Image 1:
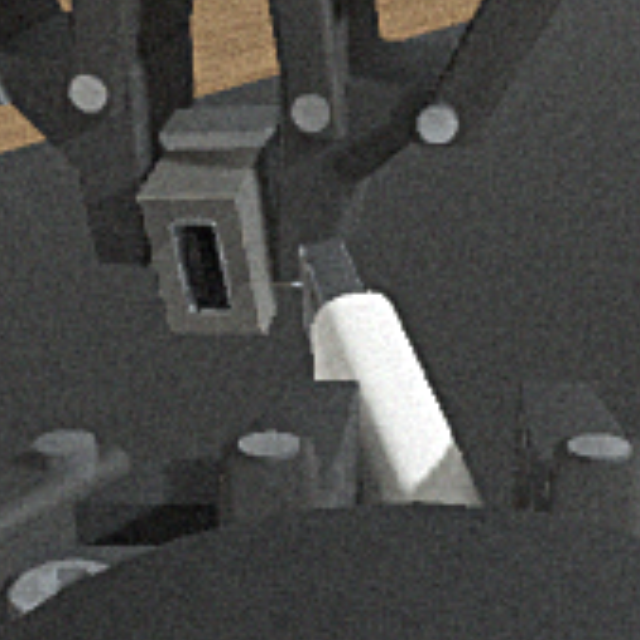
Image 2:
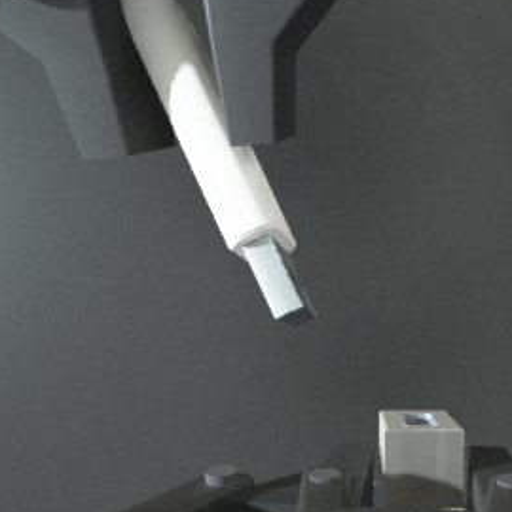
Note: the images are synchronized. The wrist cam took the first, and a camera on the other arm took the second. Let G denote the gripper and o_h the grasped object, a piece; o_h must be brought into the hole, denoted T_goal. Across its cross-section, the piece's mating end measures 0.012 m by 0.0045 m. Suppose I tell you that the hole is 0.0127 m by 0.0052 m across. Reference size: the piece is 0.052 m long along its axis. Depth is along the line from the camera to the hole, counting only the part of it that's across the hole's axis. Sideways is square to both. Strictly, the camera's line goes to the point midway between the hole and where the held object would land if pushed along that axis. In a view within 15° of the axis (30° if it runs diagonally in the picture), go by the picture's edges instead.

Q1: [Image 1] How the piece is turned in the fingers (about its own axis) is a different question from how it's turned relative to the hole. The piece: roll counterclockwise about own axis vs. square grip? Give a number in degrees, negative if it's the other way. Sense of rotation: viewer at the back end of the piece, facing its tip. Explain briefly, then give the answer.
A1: Across its tip, its midline runs from [301, 287] to [341, 280]
Square in the fingers, that would run from [301, 288] to [341, 279]
So it's rolled about 2° clockwise
So: -2
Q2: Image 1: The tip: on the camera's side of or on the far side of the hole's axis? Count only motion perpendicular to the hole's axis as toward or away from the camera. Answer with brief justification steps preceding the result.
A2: Image 1: tip at [321, 284], hole at [202, 268]
Image 2: tip at [298, 318], hole at [418, 418]
Let g be the gap along the axis, d the offset away from image 1's camera, and s the offset to the right in image 1
s ≈ 13.2 mm
In image 1 it looks -4.3 mm out along the axis: 0.58 g + 0.81 d - 0.05 s = -4.3
In image 2 it looks 15.3 mm out along the axis: 0.99 g + 0.15 d + 0.06 s = 15.3
Solving: g = 17.2 mm, d = -16.8 mm
So: Camera's side
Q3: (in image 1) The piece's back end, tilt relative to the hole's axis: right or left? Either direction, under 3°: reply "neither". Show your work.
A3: Tip at [321, 284]
30 mm back along its center line: [404, 483]
If it were straight, that would be at [257, 459]
The difference has a component of 146.7 px right
At about 10.97 px/mm, that's 146.7 / 10.97 = 13.4 mm
Its back end leans asin(13.4 / 30) = 27° that way, so its tip points left
So: Right
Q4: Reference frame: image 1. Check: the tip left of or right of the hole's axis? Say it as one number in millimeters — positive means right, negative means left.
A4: 13.2
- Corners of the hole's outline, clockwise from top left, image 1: [171, 223], [212, 222], [231, 311], [191, 311]
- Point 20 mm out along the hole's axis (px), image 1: [154, 360]
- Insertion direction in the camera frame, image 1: [0.12, -0.55, 0.82]
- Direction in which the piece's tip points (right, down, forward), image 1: [-0.31, -0.64, 0.70]
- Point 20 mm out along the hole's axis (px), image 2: [419, 301]
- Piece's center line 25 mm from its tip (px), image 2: [230, 172]
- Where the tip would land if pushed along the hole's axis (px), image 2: [299, 428]
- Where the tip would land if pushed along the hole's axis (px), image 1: [349, 208]
